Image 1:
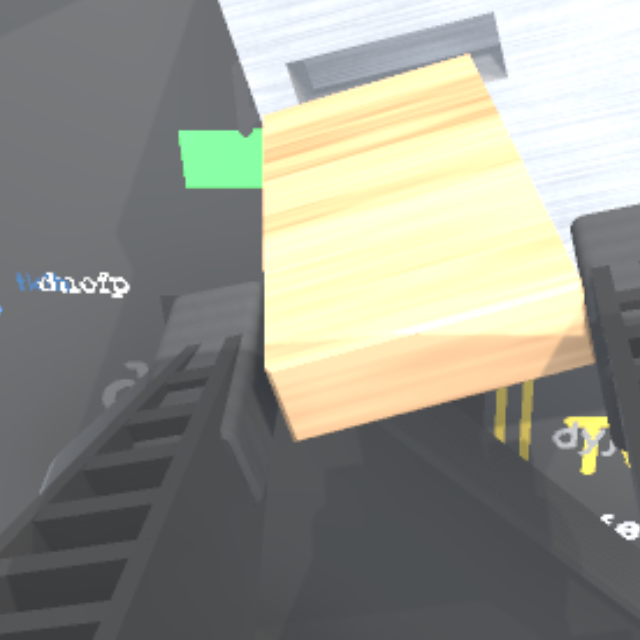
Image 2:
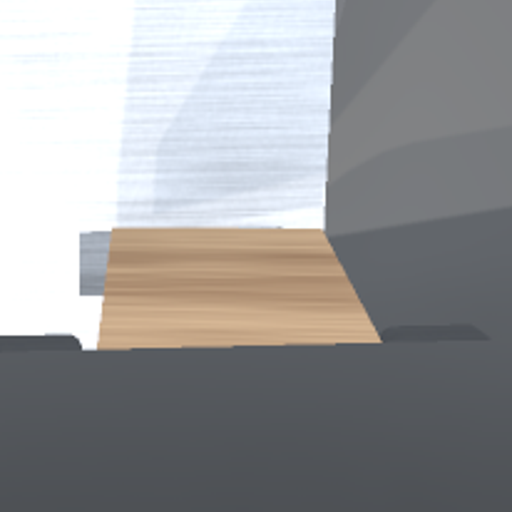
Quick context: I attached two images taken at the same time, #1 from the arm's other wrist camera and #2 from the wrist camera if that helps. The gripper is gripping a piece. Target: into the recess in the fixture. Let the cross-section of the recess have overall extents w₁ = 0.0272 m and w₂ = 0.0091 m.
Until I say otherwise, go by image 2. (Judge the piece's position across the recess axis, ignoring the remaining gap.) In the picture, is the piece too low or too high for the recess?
It's too high in the picture.
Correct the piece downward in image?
Yes
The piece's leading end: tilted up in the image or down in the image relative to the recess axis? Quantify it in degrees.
Up, 2.2°
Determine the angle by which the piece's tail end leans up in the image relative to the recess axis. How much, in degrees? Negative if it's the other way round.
-2.2
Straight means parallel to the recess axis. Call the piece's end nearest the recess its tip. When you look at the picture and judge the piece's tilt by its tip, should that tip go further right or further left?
The tip should go further left.
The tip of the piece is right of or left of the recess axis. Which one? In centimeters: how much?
Right, 0.32 cm
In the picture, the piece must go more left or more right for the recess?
More left
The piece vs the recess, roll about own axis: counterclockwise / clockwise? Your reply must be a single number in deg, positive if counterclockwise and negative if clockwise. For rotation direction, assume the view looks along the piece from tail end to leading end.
0.0
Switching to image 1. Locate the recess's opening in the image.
(396, 70)
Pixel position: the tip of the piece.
(373, 113)
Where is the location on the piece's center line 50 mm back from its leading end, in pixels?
(425, 335)
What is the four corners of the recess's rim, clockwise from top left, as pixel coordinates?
(285, 63), (493, 11), (507, 77), (306, 124)
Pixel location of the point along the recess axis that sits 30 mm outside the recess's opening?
(388, 187)
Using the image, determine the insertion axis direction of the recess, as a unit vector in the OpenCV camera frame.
[0.09, -0.57, 0.82]
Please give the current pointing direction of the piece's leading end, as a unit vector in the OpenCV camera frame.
[-0.04, -0.51, 0.86]
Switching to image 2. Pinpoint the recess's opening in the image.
(179, 261)
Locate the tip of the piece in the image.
(214, 257)
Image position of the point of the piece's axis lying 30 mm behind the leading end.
(228, 338)
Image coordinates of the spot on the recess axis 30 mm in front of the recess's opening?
(226, 330)
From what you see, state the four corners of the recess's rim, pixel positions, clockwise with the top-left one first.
(79, 232), (281, 226), (278, 291), (80, 296)
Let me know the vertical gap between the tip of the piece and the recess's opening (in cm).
0.65 cm
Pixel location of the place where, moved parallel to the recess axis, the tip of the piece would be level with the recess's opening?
(204, 245)
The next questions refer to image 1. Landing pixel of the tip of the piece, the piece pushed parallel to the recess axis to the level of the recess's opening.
(375, 91)
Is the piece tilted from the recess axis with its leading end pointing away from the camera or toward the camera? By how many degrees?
Away, 4.5°
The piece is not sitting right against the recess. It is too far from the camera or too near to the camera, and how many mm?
Too far from the camera, by 3.1 mm.
